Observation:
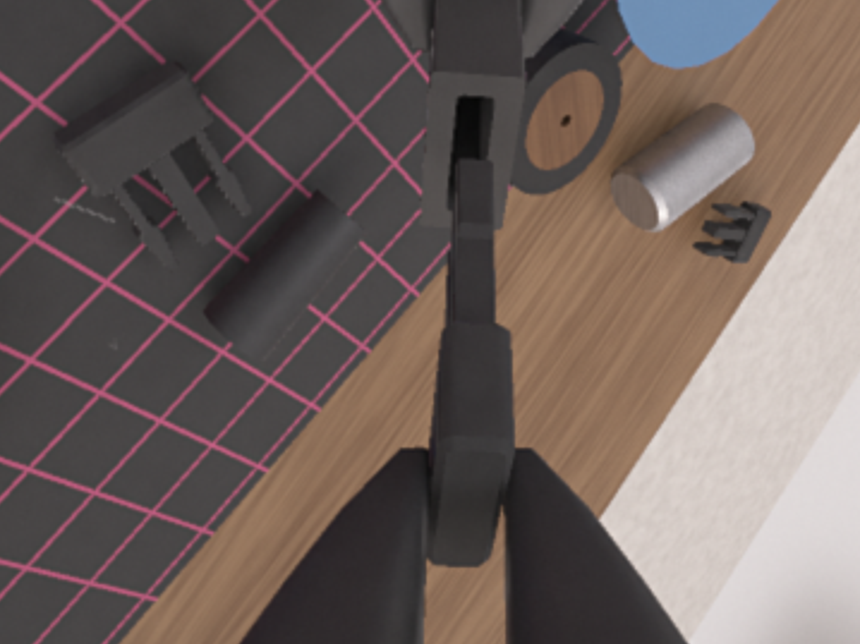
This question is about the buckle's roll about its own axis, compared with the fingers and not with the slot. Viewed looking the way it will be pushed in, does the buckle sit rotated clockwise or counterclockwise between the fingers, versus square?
clockwise

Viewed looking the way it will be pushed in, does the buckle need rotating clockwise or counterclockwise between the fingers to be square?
counterclockwise

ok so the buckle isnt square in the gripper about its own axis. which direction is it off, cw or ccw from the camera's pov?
cw
